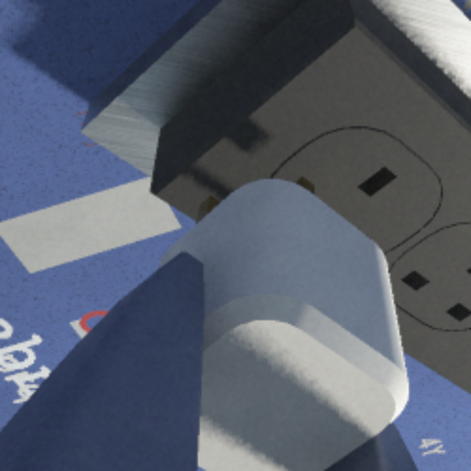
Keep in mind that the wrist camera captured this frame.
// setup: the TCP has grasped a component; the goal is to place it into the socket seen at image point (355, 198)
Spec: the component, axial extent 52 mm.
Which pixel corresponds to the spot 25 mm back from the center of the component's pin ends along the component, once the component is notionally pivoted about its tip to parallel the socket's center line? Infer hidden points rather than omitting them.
(281, 294)

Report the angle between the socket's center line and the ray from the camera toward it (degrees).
45.3

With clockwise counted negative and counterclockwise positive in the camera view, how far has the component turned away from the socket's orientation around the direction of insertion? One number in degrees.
+2.2°

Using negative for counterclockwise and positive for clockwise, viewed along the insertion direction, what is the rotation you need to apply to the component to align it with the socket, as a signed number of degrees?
+2.2°

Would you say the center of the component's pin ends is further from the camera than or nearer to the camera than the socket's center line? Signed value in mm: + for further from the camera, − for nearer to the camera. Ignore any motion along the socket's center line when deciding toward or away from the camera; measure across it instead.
-7.5

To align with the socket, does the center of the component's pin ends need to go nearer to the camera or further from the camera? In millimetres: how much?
7.5 mm further

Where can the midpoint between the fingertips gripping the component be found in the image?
(270, 329)

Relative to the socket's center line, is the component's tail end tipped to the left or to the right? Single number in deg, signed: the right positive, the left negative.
-3.7

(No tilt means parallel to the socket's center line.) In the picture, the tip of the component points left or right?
right

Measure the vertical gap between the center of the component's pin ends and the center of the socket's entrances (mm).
6.1

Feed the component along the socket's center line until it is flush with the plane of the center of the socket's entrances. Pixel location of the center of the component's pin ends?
(274, 189)

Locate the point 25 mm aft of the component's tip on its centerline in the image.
(272, 287)

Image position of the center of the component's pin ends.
(275, 207)

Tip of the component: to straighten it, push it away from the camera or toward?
Toward

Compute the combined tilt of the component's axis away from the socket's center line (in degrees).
6.9
